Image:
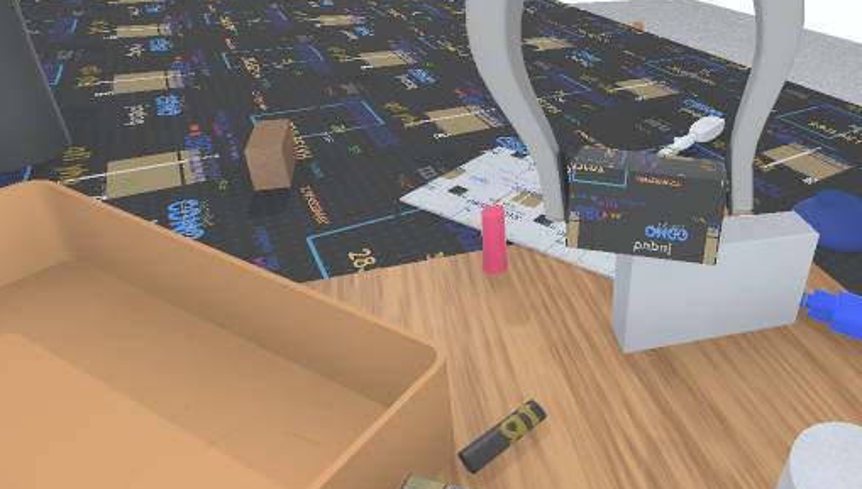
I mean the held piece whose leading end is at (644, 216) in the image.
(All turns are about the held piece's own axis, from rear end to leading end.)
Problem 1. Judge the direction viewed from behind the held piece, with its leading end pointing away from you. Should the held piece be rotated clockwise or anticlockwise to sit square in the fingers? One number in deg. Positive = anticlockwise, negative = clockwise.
-10

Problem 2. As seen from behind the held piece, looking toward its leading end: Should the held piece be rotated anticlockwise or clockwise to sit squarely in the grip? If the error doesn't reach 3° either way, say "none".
clockwise

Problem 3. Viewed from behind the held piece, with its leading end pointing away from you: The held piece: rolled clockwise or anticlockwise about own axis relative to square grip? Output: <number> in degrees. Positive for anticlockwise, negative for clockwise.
10
